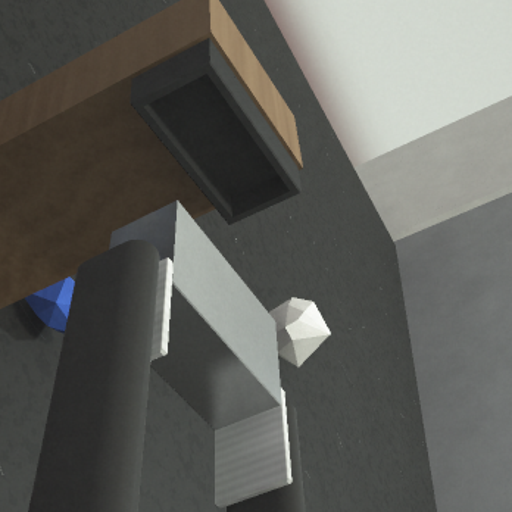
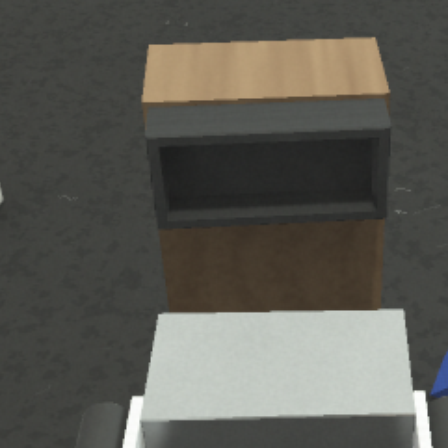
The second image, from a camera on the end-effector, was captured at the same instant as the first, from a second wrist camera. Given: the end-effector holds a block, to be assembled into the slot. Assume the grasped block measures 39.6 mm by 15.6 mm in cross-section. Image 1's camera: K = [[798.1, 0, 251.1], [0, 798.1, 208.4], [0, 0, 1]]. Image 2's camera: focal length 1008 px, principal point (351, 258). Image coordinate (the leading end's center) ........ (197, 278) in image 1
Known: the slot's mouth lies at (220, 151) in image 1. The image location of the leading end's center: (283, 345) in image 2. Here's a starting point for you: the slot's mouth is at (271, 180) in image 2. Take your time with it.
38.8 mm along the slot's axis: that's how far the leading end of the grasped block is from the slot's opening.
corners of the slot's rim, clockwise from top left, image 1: (143, 106), (206, 73), (290, 191), (232, 217)
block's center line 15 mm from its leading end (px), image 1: (196, 330)
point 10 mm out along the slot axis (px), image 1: (221, 177)
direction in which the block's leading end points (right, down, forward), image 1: [-0.03, -0.62, 0.79]
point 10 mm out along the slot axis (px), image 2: (273, 210)
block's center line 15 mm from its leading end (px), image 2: (281, 412)
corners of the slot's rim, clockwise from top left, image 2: (158, 146), (379, 137), (376, 211), (167, 221)
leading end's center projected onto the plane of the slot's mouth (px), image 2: (273, 210)
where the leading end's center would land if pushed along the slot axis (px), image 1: (196, 163)
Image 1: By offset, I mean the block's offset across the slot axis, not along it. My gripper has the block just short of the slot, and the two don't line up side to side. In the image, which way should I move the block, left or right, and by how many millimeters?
Right, 6.1 mm
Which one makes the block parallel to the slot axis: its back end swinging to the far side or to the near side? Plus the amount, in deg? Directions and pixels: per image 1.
3.5 degrees to the far side
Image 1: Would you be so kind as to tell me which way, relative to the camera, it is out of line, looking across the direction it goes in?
Away from the camera
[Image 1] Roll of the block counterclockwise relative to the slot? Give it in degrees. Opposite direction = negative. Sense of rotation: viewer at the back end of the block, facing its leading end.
+0.4
